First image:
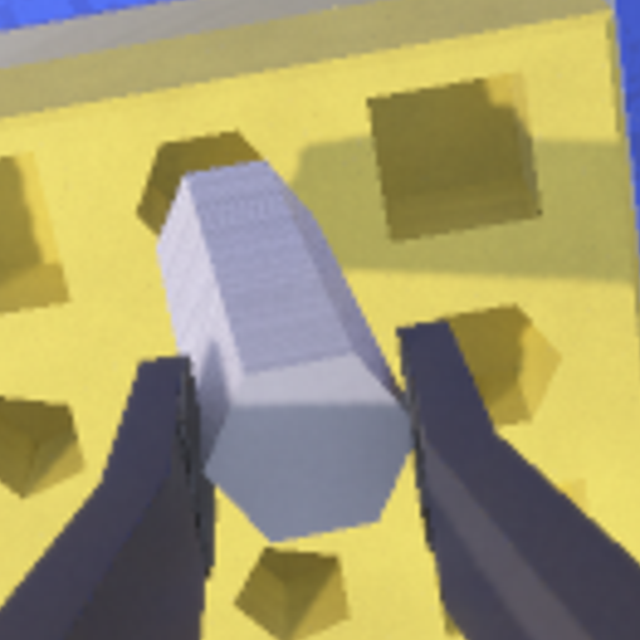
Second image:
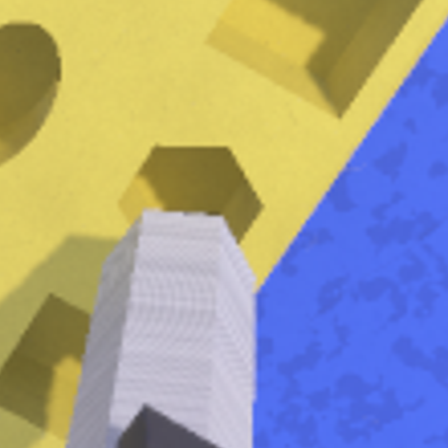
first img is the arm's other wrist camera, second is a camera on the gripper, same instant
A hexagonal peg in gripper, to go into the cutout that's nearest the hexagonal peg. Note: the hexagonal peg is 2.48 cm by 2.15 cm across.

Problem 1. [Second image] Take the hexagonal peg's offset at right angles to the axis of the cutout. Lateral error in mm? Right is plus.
-2.4 mm

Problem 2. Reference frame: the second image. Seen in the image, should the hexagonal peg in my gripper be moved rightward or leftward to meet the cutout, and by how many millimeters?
Rightward, 2.4 mm

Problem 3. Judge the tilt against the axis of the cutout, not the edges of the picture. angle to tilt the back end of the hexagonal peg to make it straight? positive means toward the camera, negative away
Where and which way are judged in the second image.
+6.3°

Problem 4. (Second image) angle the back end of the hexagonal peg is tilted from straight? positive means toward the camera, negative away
-6.3°

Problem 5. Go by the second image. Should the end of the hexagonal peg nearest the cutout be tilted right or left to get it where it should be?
left

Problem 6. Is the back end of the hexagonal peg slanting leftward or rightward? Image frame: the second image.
It slants leftward.

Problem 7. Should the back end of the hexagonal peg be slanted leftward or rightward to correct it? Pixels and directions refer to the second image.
It should be slanted rightward.

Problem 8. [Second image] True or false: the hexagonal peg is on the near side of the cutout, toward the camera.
False

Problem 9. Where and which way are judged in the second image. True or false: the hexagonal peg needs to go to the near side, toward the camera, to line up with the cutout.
True
